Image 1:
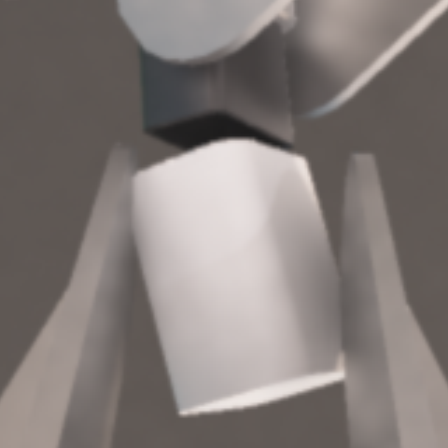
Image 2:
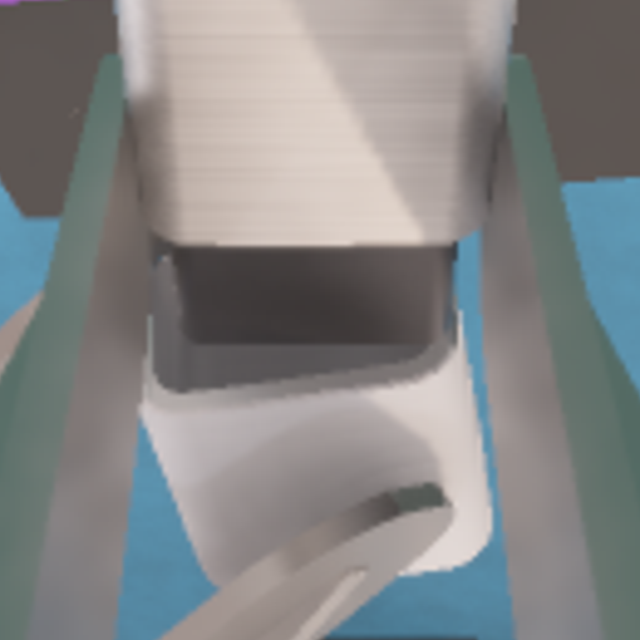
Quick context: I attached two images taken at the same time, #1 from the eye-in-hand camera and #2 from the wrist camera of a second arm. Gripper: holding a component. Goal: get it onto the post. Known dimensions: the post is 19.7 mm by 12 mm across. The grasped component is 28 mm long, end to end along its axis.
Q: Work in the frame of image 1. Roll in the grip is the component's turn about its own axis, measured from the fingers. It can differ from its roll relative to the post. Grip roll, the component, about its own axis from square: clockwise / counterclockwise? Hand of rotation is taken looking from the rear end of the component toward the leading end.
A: Counterclockwise
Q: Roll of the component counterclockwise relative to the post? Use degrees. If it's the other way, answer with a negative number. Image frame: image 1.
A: -4
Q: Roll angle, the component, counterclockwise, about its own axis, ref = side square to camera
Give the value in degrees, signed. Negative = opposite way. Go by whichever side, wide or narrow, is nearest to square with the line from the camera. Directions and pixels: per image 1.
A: 23
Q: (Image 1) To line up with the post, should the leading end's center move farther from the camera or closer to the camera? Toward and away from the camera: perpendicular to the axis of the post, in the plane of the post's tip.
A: Farther
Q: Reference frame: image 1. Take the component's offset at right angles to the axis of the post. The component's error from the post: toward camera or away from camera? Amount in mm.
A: Toward camera, 1.7 mm.
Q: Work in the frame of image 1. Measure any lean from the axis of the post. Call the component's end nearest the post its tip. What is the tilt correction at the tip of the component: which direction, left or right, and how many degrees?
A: Right, 11°
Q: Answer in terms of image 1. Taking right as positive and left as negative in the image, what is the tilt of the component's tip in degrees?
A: -11°
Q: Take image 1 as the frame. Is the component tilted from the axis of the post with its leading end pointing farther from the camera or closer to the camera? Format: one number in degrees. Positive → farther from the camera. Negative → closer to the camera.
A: -4
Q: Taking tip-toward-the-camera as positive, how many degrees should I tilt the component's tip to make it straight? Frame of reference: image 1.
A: -4 degrees
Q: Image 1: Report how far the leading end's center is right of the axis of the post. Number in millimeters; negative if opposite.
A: -0.9
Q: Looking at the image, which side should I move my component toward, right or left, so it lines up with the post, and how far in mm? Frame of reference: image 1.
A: Right, 0.9 mm
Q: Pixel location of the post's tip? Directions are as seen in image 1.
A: (220, 139)
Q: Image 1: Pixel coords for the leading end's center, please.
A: (215, 171)
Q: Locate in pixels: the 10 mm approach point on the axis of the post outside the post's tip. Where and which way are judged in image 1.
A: (226, 214)
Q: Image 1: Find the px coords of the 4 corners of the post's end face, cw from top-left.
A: (137, 130), (220, 106), (298, 147), (220, 167)
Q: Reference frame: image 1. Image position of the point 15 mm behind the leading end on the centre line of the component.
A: (247, 287)
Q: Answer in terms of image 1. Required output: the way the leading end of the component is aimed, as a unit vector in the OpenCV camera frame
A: [-0.26, -0.90, 0.36]
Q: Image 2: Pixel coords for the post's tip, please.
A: (314, 273)
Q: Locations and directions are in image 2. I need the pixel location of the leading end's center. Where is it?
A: (288, 305)
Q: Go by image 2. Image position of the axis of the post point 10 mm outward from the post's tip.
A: (314, 336)
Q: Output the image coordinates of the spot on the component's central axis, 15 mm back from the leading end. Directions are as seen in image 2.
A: (318, 412)
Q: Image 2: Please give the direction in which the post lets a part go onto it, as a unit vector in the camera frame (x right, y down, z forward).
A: [0.00, -0.64, -0.77]
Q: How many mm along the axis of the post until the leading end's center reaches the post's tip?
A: 4.9 mm
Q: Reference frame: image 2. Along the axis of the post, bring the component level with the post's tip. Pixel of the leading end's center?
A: (288, 274)
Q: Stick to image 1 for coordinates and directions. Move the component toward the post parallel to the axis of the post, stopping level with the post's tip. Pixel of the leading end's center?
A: (213, 135)
